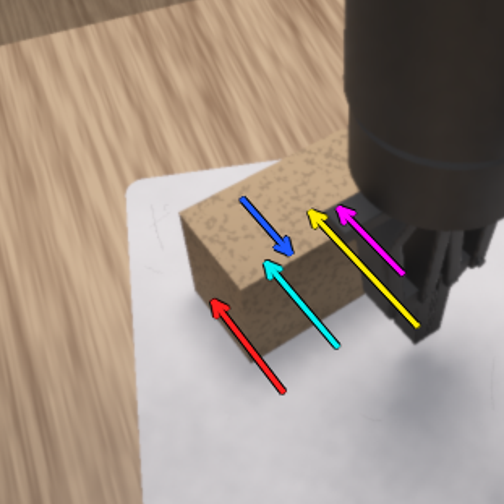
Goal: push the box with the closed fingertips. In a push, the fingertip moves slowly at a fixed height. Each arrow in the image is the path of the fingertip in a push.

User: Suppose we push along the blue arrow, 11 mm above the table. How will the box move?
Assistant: It slides along with almost no turn.
